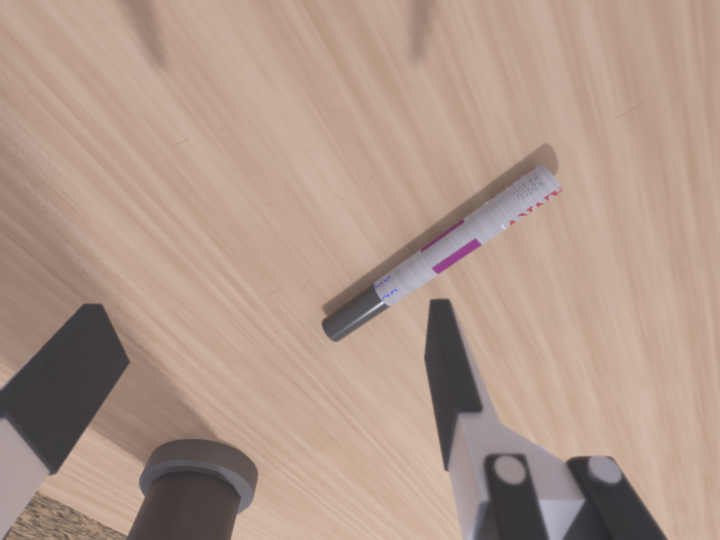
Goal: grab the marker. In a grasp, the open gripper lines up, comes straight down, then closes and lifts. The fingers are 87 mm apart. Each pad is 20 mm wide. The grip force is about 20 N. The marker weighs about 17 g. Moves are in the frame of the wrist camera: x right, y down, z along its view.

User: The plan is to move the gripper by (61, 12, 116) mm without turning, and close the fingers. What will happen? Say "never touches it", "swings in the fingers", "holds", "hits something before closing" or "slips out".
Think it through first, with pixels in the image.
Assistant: Open fingertips: (346, 322) and (497, 320)
Their height above the table: 8 mm
Way in: a finger hits the marker at (345, 329).
Answer: hits something before closing

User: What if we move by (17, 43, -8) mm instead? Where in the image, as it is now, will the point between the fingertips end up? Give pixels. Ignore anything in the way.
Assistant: (329, 502)

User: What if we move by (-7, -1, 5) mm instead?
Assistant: (251, 324)
